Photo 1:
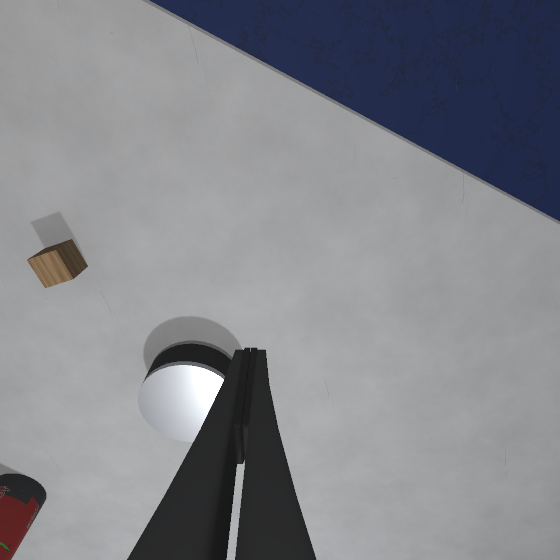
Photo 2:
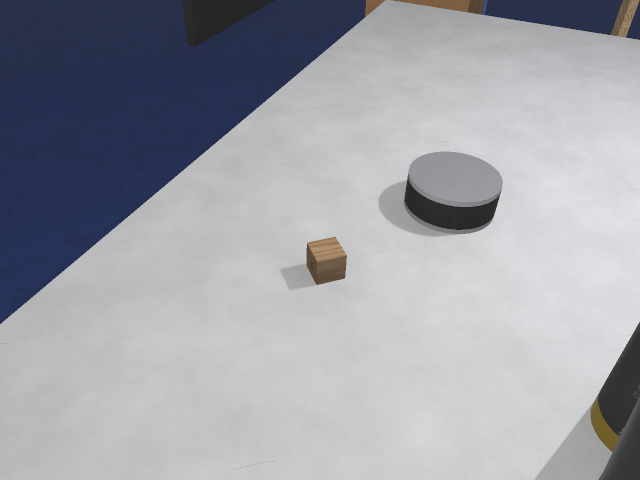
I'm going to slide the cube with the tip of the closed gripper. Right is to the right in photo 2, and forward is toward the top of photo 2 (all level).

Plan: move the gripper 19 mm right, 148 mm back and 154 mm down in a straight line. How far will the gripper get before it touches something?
All the way
